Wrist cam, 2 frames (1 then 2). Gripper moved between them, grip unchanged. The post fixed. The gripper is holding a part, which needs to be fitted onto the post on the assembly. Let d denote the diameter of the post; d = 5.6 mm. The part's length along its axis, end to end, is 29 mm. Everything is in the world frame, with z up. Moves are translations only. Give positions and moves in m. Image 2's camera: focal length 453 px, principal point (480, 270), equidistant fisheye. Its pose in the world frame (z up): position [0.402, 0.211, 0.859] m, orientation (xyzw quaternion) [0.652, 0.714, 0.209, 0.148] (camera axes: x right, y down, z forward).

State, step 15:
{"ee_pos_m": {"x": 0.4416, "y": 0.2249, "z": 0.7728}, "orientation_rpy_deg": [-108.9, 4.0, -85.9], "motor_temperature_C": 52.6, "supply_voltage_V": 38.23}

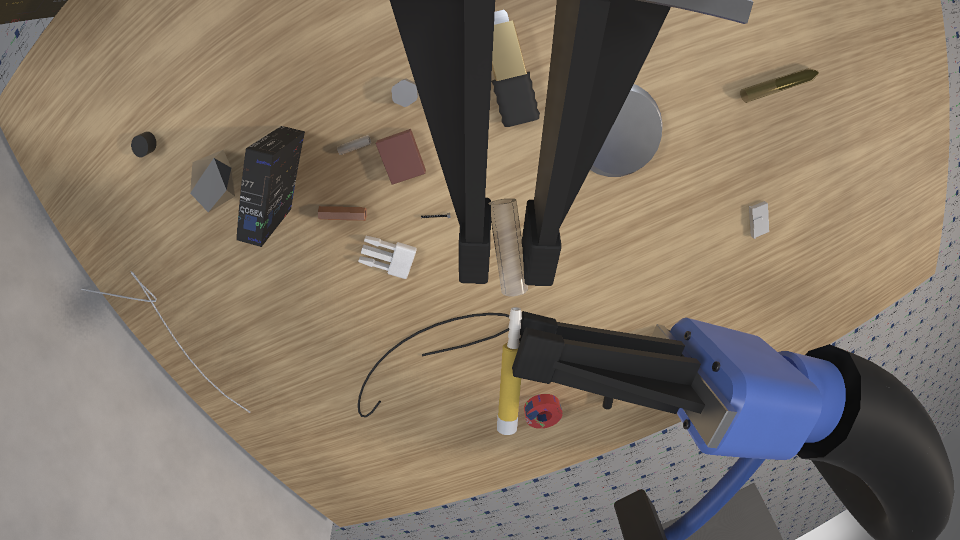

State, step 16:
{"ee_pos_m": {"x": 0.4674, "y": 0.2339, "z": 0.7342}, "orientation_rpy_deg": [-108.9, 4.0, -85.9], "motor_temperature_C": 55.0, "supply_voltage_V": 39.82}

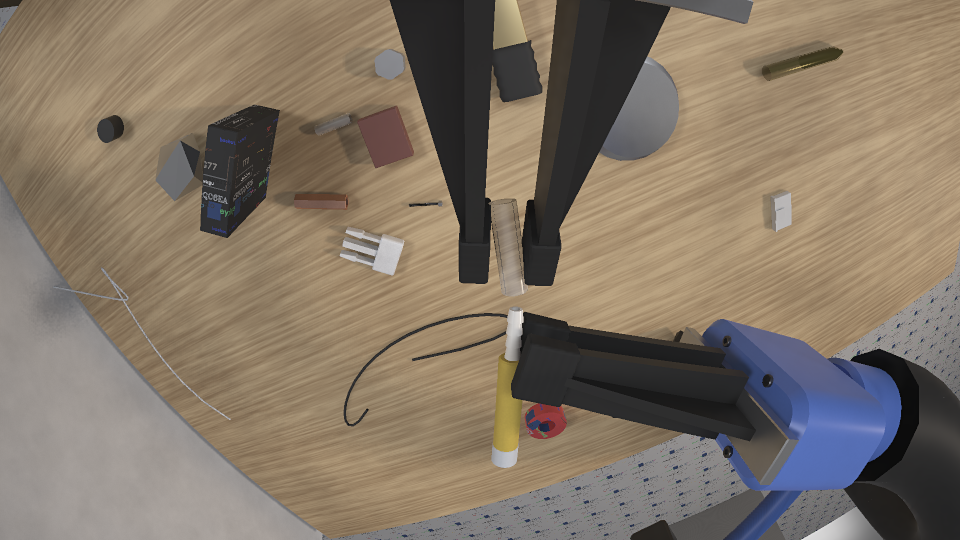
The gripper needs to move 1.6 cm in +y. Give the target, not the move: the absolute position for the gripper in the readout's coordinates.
{"x": 0.4674, "y": 0.2499, "z": 0.7342}
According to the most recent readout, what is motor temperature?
55.0 C
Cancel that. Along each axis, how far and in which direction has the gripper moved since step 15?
{"x": 0.0258, "y": 0.0090, "z": -0.0386}
